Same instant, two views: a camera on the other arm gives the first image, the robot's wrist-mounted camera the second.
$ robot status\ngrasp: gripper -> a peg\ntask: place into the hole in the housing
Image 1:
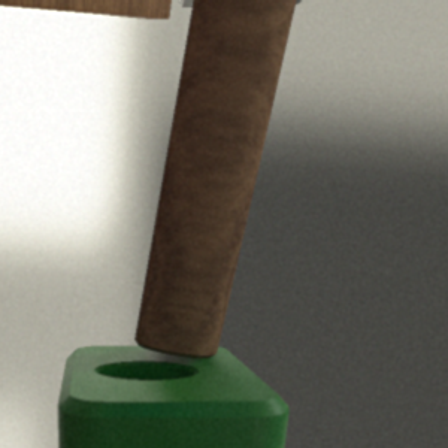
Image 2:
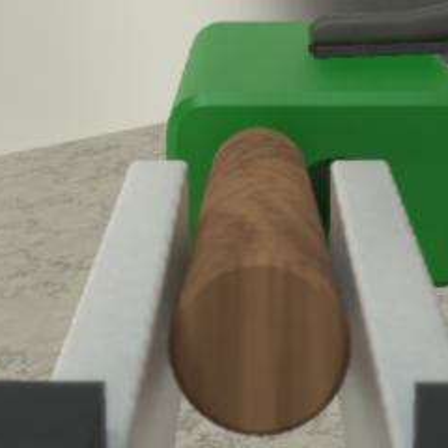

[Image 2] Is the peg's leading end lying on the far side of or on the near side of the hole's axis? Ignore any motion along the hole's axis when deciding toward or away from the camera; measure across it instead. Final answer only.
near side

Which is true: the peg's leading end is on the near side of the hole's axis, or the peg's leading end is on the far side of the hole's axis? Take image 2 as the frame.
near side

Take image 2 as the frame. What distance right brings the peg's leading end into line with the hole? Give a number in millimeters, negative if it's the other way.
+11.6

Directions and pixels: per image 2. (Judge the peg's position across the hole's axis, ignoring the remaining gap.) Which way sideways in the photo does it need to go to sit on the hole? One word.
right

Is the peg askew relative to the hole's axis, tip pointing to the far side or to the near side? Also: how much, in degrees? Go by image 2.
far side, 8 deg

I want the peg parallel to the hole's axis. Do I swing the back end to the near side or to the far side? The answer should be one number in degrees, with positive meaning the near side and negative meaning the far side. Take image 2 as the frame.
-8

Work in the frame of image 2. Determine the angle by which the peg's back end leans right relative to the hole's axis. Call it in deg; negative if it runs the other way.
+1
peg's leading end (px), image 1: (174, 350)
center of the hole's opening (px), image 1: (146, 370)
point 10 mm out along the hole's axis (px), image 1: (148, 304)
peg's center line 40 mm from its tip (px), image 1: (228, 80)
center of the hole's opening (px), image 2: (338, 209)
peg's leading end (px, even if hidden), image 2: (258, 174)
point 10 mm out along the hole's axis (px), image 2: (343, 233)
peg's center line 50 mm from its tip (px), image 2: (259, 256)
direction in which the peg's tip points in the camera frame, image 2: [0.01, -0.01, 1.00]
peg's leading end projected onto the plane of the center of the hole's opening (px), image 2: (258, 172)
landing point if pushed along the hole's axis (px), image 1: (174, 356)

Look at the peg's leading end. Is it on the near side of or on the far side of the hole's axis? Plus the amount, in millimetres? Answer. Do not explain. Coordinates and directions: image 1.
far side, 12.9 mm
